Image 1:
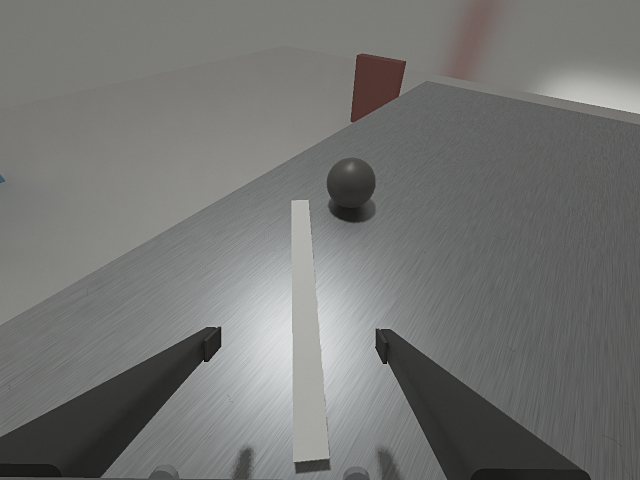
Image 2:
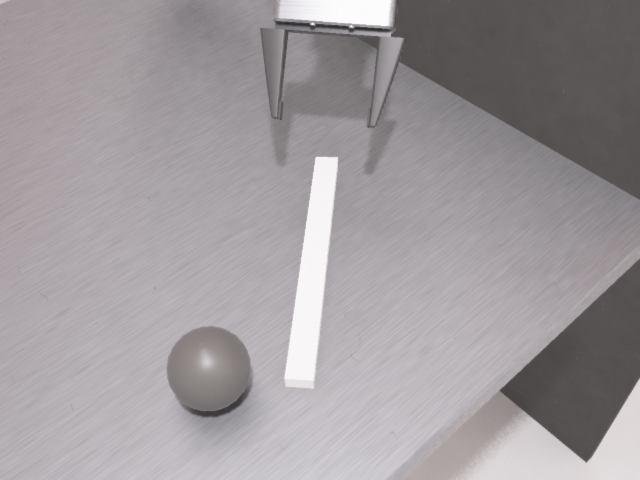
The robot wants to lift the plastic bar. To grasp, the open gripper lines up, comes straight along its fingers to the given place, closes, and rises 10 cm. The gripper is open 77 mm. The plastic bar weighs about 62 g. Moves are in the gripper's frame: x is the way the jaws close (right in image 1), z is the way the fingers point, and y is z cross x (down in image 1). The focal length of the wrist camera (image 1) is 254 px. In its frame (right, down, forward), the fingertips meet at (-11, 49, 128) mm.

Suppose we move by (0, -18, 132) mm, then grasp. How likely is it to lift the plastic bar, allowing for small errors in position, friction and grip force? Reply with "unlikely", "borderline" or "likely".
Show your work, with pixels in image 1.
Open fingertips: (271, 265) and (346, 266)
Their height above the table: 10 mm
Way in: clear.
The fingers overlap it by 8 mm from their tips.
Width at the pads: 21 mm
Once gripped, the pads press on it head-on.
Weight: about 62 g
Center of mass: (303, 286)
The pads can hold that.
Answer: likely

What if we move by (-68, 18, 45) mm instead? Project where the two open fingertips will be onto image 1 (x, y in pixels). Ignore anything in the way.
(146, 333) and (260, 335)

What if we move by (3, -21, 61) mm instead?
(257, 274) and (361, 275)

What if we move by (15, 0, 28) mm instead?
(264, 317) and (390, 318)

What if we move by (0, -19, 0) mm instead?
(221, 298) and (375, 300)
